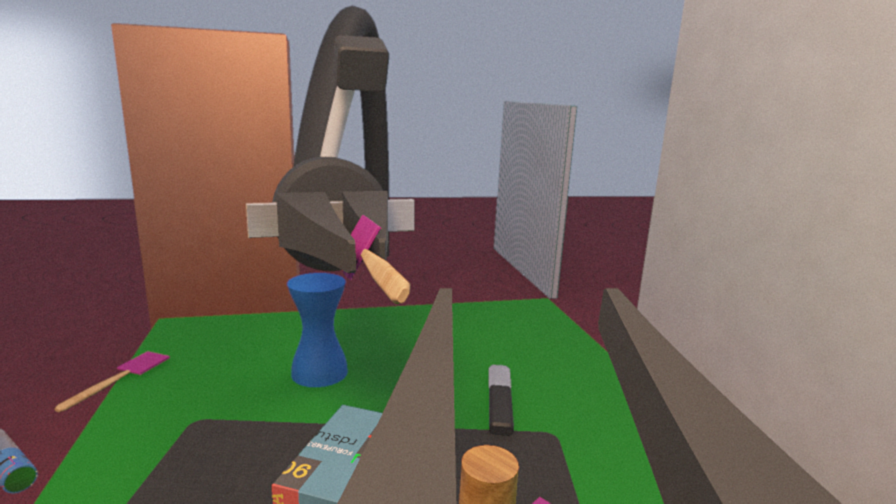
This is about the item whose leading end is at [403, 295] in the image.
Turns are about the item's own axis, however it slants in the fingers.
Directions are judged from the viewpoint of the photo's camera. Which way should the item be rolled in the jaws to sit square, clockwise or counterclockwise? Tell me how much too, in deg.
counterclockwise, 31°
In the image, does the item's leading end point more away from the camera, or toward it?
toward
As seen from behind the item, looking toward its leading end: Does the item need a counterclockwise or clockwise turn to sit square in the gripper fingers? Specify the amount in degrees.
clockwise, 31°
